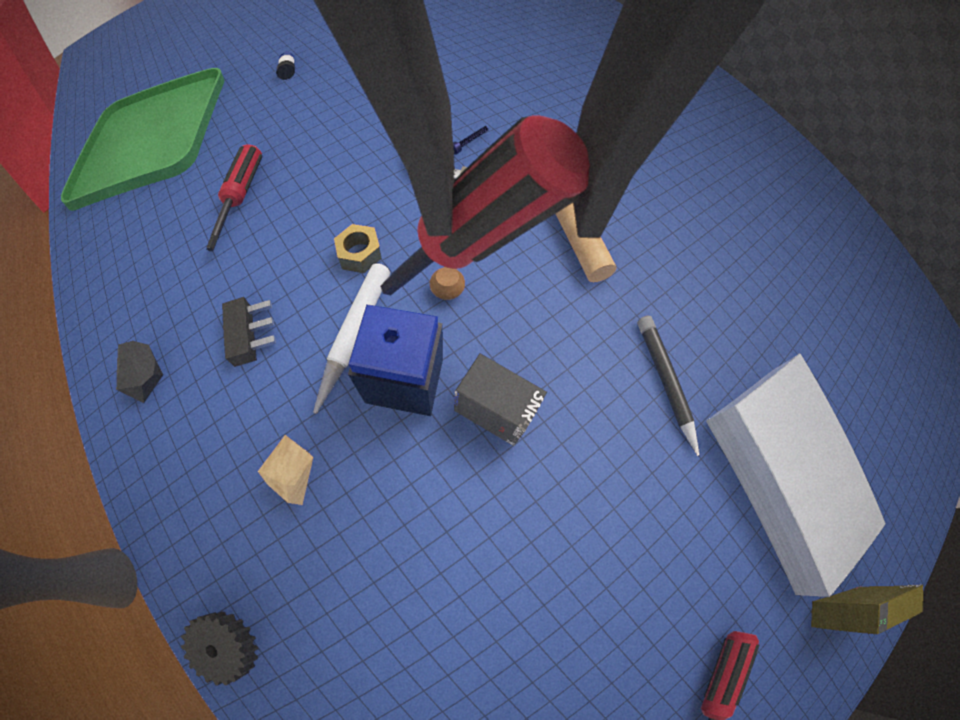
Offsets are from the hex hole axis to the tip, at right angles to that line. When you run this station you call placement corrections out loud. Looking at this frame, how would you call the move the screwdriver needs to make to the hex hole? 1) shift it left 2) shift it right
1
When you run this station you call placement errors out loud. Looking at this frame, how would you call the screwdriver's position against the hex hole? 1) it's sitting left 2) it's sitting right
2
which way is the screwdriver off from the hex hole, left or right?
right
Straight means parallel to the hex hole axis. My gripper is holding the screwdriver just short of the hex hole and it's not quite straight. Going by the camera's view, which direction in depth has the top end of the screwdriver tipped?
Toward the camera
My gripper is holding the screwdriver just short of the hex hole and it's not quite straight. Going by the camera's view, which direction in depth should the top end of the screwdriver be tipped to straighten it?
Away from the camera
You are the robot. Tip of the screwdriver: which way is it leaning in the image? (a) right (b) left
b
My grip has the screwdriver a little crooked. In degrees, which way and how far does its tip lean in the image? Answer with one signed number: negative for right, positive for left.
26°
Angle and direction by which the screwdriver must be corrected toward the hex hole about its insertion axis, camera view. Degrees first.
10° clockwise
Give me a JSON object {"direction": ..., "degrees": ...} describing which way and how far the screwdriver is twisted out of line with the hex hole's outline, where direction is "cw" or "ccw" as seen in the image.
{"direction": "ccw", "degrees": 10}
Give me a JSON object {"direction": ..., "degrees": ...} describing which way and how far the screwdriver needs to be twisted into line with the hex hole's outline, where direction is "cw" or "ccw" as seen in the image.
{"direction": "cw", "degrees": 10}
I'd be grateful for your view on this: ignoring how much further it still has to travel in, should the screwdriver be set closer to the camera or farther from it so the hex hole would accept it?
closer
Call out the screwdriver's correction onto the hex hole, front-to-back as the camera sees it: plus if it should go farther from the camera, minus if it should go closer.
-2.8 mm
